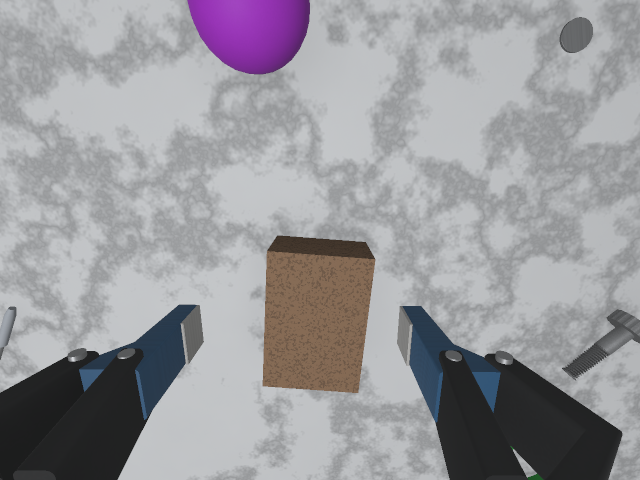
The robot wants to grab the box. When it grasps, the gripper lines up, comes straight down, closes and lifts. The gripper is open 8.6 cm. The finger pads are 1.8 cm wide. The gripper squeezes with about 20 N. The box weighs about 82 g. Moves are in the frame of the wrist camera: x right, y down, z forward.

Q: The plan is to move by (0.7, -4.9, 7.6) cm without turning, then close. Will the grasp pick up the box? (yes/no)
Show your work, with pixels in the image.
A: Open fingertips: (255, 222) and (378, 222)
Their height above the table: 2.5 cm
Way in: clear.
Between the pads: nothing. They close 0.6 cm to the side of it.
Answer: no

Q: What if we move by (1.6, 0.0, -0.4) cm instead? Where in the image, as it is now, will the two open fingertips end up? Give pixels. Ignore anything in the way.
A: (234, 326) and (438, 327)

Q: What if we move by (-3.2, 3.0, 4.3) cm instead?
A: (176, 353) and (323, 354)

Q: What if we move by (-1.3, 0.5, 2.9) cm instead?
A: (199, 317) and (359, 318)

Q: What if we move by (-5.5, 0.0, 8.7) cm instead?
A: (175, 289) and (291, 290)

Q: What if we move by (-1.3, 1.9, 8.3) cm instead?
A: (230, 317) and (349, 317)

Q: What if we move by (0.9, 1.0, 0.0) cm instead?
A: (222, 346) and (419, 347)

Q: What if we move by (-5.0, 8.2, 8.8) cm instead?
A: (183, 399) and (299, 400)

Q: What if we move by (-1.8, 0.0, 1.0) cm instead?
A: (173, 317) and (354, 318)
